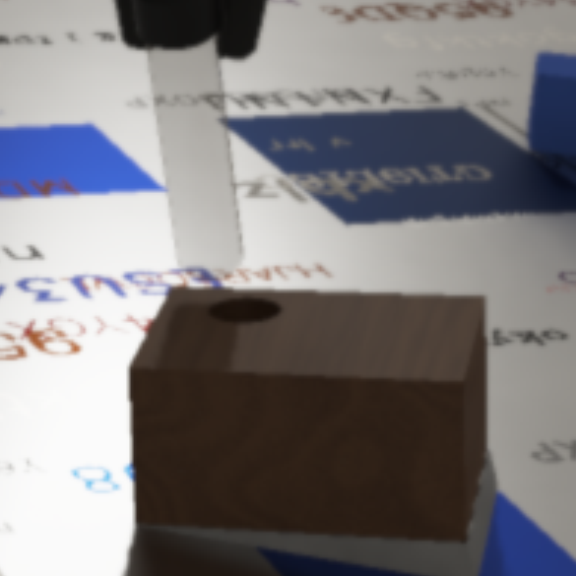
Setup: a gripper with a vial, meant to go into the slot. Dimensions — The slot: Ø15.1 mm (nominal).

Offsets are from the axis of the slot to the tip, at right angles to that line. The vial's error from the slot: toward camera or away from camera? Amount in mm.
Away from camera, 13.8 mm.
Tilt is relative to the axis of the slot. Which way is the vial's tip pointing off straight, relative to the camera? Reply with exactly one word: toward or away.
away
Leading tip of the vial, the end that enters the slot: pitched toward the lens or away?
Away
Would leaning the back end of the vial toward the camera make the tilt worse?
Yes
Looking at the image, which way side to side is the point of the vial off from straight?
Right
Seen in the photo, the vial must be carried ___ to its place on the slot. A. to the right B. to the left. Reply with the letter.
A
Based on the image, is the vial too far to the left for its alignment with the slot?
Yes
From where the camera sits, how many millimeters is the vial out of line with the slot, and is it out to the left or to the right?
6.7 mm, to the left
